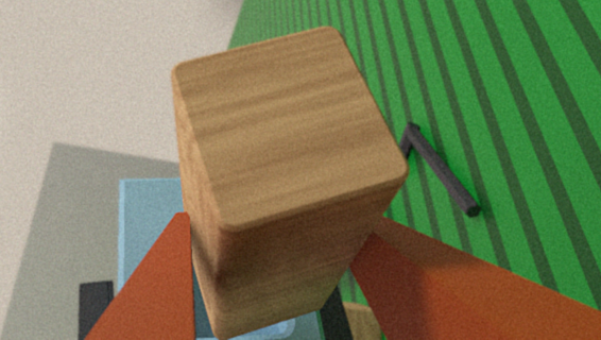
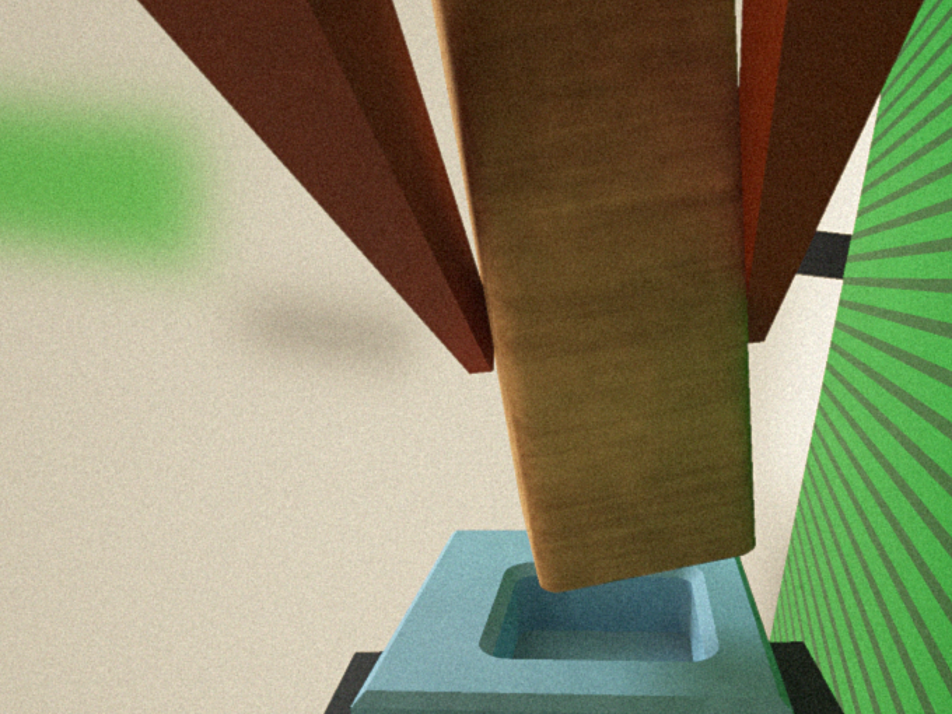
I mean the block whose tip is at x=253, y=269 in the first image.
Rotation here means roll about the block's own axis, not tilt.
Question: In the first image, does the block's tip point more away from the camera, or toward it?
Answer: away
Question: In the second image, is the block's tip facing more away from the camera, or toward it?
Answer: away
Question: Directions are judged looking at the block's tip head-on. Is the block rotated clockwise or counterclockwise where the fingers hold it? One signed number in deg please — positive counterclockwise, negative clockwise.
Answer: -13
